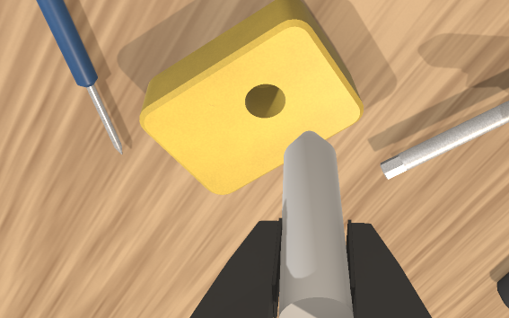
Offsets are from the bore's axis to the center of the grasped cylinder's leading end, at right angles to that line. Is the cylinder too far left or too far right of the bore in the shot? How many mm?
Right, 13 mm
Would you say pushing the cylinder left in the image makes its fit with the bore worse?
No
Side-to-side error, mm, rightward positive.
13 mm
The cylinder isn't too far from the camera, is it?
No, it isn't.
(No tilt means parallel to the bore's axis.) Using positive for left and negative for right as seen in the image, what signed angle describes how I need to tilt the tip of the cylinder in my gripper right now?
6.3°
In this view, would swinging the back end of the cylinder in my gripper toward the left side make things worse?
Yes
